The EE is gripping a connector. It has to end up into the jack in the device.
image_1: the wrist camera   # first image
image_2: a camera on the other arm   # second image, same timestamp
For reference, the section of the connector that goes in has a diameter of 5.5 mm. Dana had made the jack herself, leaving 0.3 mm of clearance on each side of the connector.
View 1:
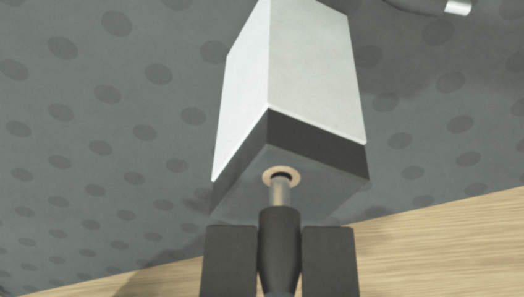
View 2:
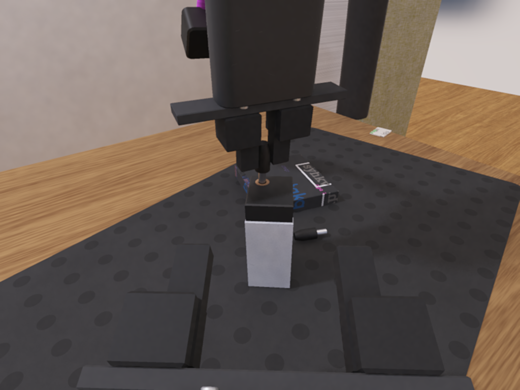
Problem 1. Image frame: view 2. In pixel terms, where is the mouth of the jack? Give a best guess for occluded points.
(262, 181)
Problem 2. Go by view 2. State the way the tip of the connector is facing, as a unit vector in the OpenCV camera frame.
[-0.02, 0.79, 0.61]
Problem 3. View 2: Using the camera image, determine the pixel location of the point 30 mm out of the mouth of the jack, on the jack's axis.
(261, 143)
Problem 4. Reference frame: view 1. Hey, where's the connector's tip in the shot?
(279, 179)
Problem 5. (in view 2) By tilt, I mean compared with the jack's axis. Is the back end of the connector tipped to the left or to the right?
right
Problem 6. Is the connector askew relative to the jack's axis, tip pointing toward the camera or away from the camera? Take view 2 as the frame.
away
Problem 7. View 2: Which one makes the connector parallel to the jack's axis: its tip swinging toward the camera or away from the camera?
toward
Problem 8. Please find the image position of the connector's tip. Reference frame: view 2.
(262, 181)
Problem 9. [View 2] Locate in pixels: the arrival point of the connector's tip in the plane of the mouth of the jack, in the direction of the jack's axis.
(262, 182)
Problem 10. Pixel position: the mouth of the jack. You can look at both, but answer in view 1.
(281, 178)
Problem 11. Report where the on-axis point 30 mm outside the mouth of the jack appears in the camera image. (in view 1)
(280, 282)
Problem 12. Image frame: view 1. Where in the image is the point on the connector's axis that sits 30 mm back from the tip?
(279, 288)
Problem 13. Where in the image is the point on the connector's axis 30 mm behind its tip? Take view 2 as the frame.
(262, 145)
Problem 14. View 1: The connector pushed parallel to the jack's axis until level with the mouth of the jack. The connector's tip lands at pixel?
(279, 178)
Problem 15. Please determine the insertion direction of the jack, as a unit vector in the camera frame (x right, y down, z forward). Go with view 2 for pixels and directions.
[0.01, 0.83, 0.55]
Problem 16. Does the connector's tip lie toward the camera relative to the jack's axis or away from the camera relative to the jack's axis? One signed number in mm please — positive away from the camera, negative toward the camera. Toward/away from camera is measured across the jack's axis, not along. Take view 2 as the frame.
-0.5
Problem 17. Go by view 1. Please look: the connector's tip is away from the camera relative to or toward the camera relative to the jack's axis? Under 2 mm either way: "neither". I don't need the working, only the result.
neither
